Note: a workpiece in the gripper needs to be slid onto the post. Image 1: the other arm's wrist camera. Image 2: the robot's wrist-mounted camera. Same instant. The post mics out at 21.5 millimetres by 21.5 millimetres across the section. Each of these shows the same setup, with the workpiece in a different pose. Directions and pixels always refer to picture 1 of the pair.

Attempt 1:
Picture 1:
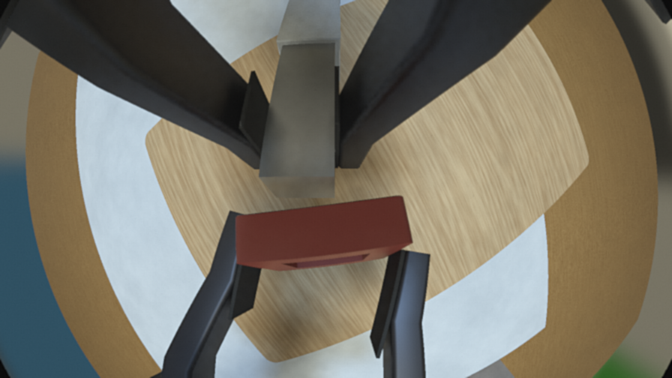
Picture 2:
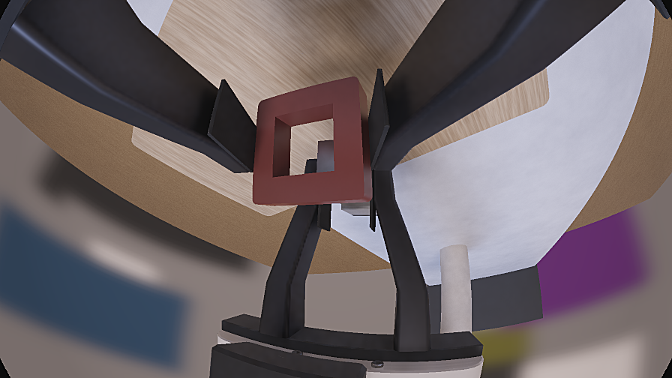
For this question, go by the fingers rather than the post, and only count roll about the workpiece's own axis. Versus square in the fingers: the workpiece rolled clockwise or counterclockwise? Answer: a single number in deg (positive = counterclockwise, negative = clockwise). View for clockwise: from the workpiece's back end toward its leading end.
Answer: 1

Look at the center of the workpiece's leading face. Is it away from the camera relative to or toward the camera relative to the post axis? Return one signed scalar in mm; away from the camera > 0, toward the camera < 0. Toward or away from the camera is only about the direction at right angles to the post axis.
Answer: 1.4

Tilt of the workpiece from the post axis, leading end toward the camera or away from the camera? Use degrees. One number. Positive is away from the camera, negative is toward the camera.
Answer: 5

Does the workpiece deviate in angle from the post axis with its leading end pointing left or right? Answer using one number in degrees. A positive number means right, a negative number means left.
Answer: -7

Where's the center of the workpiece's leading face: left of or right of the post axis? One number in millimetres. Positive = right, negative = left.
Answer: 7.5
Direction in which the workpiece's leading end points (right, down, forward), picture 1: [-0.13, -0.92, 0.37]

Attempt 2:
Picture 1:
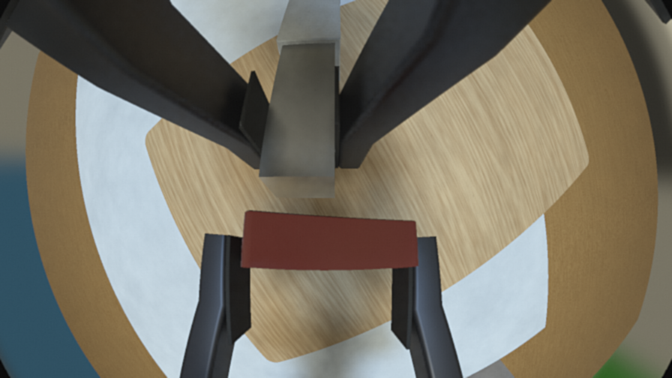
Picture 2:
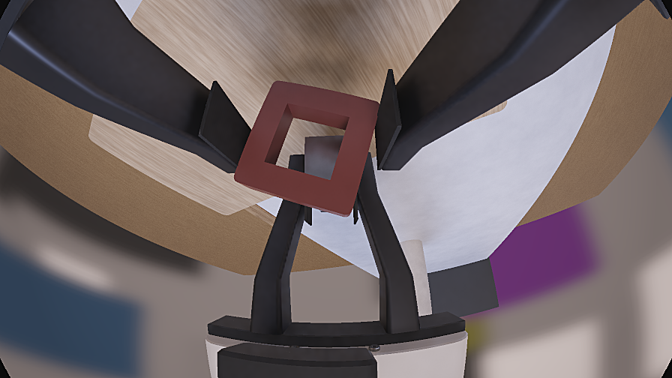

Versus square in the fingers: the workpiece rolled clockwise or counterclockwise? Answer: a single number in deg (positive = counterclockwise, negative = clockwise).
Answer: -17

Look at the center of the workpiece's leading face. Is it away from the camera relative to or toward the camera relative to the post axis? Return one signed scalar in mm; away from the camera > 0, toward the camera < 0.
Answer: -1.4

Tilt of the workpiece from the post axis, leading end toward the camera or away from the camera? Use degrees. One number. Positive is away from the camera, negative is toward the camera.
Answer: 0

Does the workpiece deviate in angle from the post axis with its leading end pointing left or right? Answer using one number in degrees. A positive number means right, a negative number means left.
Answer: 0

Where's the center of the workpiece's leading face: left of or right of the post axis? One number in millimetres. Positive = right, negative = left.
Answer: 6.0
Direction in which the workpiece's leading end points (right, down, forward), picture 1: [0.00, -0.95, 0.31]
